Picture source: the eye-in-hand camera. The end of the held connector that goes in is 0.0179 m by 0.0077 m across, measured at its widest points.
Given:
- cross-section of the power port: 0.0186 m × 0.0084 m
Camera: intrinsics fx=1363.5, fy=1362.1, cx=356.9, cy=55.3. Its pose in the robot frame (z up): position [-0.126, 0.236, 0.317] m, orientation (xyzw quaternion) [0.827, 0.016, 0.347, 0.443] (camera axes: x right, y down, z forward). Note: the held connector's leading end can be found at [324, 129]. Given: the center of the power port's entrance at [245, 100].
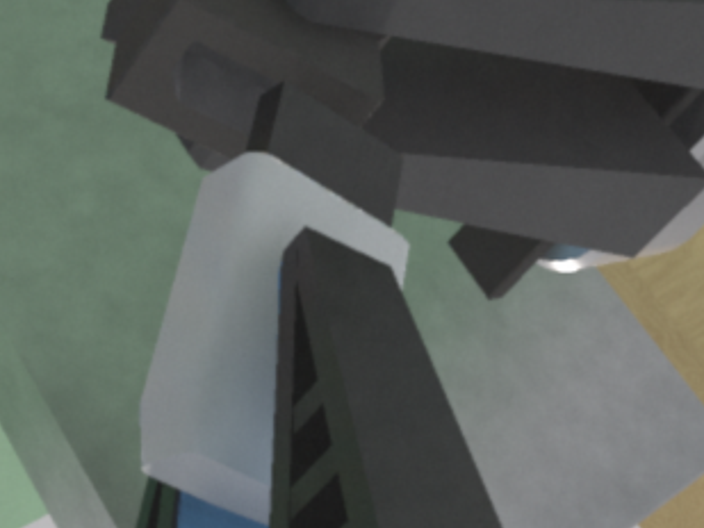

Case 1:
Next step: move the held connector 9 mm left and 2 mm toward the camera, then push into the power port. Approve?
Not yet. Swing the held connector's back end 10.9° right and 17.9° toward the camera, pivoting on its tip. Roll it 8.2° counterclockwise, as seen from its back end. Then make that move, and slide it straight in.

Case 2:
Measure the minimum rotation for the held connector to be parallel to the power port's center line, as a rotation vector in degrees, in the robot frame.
[-15, 5, -14]

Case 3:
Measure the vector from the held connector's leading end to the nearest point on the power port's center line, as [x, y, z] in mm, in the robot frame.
[-7.3, -1.3, -5.5]
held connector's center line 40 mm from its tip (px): [252, 462]
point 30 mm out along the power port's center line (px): [237, 280]
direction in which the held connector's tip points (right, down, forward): [0.16, -0.77, 0.62]
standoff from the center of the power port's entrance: 3 mm
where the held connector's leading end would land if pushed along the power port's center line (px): [324, 111]
